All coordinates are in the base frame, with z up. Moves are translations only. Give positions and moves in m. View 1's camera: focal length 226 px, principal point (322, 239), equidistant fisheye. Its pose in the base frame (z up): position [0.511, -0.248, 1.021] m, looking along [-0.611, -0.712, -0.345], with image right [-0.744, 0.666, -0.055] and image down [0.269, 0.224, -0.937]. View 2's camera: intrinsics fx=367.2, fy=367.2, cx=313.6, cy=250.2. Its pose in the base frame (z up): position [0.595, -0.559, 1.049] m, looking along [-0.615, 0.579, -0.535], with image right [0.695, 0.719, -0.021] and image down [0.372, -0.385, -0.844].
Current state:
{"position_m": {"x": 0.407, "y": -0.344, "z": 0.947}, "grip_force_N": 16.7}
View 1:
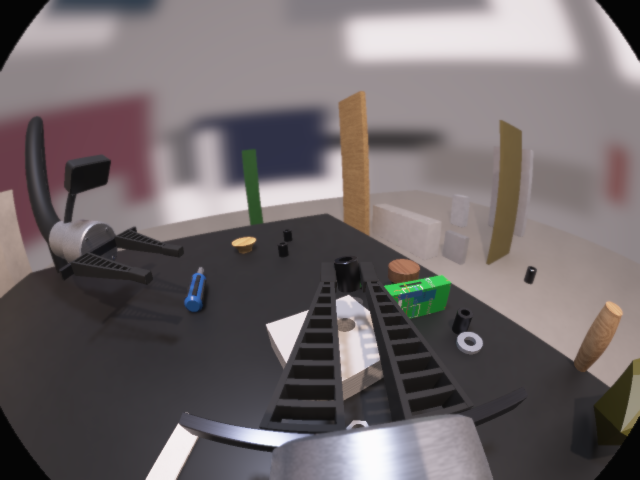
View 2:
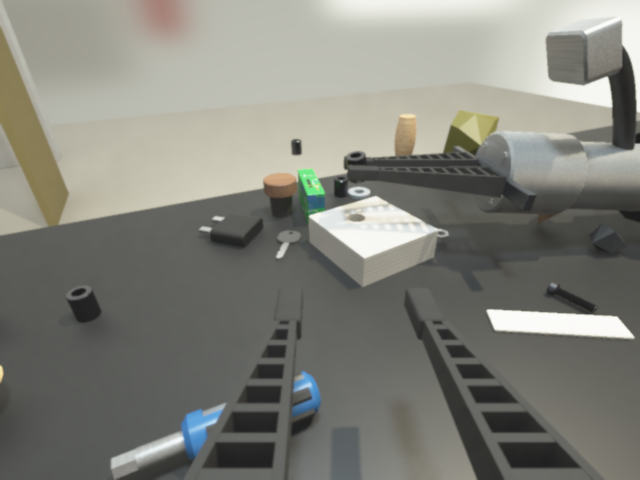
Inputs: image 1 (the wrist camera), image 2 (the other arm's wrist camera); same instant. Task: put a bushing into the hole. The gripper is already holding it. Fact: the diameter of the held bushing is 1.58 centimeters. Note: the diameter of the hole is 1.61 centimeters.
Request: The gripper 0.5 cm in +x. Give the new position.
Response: {"x": 0.412, "y": -0.344, "z": 0.947}

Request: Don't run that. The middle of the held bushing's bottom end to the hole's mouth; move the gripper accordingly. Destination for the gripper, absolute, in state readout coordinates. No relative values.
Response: {"x": 0.409, "y": -0.347, "z": 0.912}

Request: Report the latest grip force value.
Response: 16.7 N
